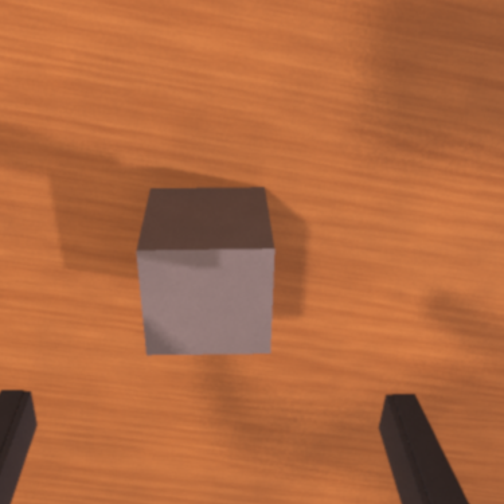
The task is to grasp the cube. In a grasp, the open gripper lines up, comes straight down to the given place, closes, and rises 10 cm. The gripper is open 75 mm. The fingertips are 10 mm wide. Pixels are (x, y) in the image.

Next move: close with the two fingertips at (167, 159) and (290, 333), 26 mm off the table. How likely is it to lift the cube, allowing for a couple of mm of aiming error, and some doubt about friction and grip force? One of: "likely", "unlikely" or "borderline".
borderline
